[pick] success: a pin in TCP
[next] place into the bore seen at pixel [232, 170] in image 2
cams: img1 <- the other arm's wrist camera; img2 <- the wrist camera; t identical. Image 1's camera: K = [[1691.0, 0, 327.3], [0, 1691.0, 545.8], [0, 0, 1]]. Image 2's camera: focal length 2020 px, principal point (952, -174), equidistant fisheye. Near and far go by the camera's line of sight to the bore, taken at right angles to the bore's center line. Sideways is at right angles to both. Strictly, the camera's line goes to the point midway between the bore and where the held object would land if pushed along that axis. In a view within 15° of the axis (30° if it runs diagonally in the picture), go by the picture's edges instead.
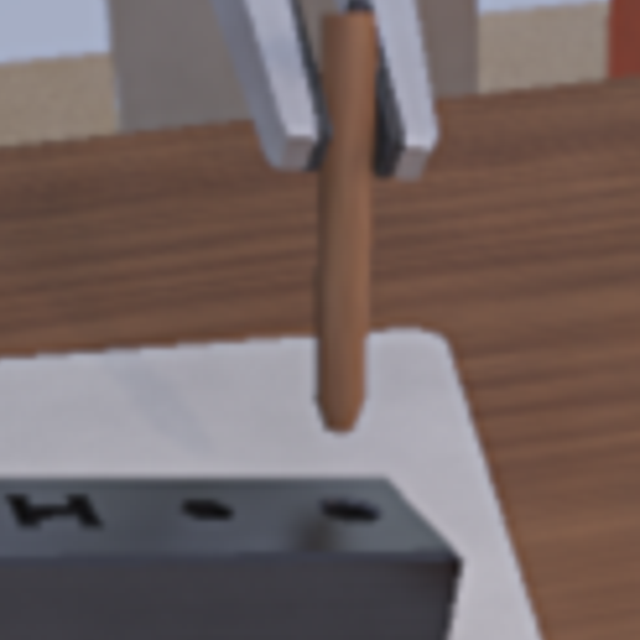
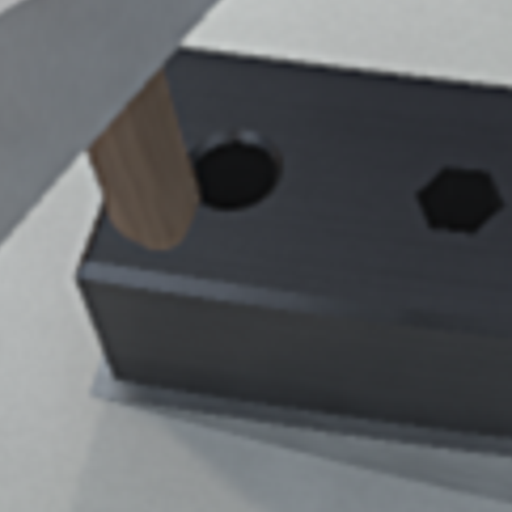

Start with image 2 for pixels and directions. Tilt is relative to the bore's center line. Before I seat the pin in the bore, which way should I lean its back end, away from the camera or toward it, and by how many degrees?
Away from the camera, by 10 degrees.

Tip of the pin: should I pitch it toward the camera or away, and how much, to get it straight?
Toward, 10°

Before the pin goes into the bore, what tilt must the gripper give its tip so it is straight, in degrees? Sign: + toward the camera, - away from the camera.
+10°

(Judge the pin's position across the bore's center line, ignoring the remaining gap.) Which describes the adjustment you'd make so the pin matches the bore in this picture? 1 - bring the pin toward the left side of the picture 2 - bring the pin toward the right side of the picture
2

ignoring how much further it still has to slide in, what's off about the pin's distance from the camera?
it's too close
